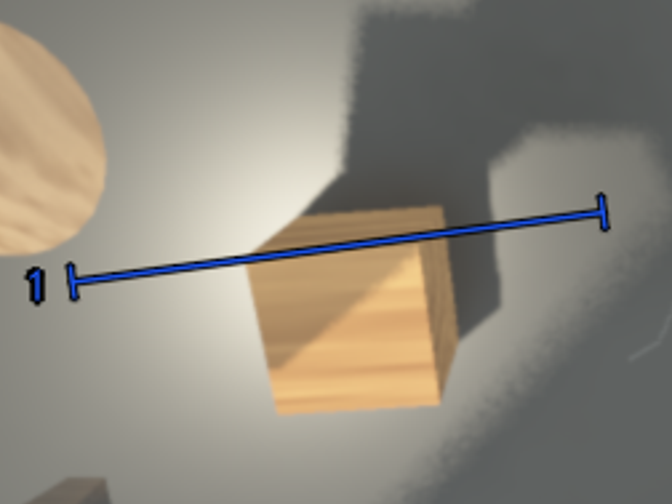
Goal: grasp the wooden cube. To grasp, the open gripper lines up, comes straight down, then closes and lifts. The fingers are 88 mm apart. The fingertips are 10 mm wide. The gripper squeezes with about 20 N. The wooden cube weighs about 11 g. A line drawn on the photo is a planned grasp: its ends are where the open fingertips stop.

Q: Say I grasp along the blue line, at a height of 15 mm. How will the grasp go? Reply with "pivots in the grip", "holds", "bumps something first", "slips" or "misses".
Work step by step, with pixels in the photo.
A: Open fingertips: (72, 282) and (603, 212)
Way in: clear.
The fingers overlap it by 11 mm from their tips.
Width at the pads: 26 mm
Once gripped, the pads press on it head-on.
Weight: about 11 g
Center of mass: (363, 305), 11 mm horizontally from the middle of where it's gripped
The pads can hold that.
Answer: holds
